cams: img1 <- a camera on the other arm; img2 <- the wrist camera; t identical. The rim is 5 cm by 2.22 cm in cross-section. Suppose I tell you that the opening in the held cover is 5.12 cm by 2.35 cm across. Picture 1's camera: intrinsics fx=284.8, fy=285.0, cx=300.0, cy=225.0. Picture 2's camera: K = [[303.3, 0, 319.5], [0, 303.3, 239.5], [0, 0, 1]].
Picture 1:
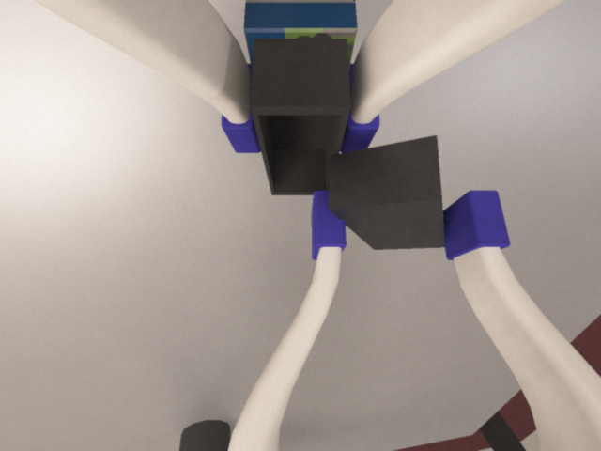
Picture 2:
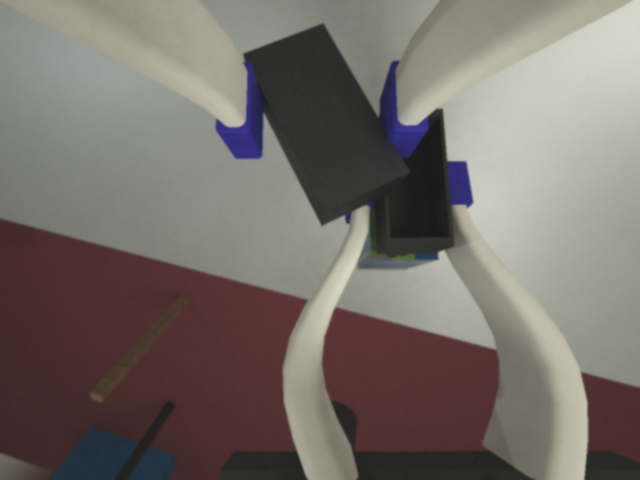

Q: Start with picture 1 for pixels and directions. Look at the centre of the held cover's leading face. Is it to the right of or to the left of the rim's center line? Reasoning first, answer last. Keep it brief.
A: Leading end at (395, 186), rim at (300, 162)
Gap along the axis ≈ 2.1 mm
Pushed straight on, it lands at (395, 180)
Its miss has a component of 93.1 px to the right
Scale that way ≈ 3.14 px/mm
Offset = 93.1 / 3.14 = 29.6 mm
=> Right
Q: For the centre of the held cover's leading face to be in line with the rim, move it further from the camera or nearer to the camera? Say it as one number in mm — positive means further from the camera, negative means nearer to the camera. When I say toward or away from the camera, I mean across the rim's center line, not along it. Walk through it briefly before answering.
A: Picture 1: leading end at (395, 186), rim at (300, 162)
Picture 2: leading end at (321, 140), rim at (416, 174)
Let g be the gap along the axis, d the offset away from picture 1's camera, and s the offset to the right in picture 1
s ≈ 29.6 mm
In picture 1 it looks 7.7 mm out along the axis: 0.87 g + 0.48 d - 0.09 s = 7.7
In picture 2 it looks -32.9 mm across the axis (right is positive): -0.77 d - 0.64 s = -32.9
Solving: g = 1.9 mm, d = 18.1 mm
=> -18.1
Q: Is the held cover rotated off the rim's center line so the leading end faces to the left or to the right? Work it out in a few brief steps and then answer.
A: Leading end at (395, 186)
10 mm back along its center line: (396, 213)
If it were straight, that would be at (398, 213)
The difference has a component of 1.9 px to the left
At about 3.15 px/mm, that's 1.9 / 3.15 = 0.6 mm
Its back end leans asin(0.6 / 10) = 3° that way, so its leading end points to the right
=> Right
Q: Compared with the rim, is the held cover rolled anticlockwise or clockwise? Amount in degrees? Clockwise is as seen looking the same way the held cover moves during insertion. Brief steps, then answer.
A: Across its leading end, its midline runs from (356, 191) to (439, 180)
Matched to the rim, that would run from (355, 184) to (435, 188)
So it's rolled about 26° anticlockwise
=> Anticlockwise, 26°
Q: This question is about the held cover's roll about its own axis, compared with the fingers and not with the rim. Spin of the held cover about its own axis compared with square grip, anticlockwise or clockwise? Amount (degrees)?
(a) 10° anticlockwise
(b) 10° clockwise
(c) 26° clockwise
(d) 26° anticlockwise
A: d
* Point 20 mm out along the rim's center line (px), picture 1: (300, 225)
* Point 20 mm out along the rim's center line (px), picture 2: (437, 147)
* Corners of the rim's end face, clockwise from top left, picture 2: (380, 109), (443, 108), (454, 246), (386, 246)
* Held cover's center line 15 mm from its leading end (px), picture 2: (323, 113)
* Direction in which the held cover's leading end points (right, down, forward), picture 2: [-0.05, 0.20, 0.98]
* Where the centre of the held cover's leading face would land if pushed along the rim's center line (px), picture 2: (321, 143)
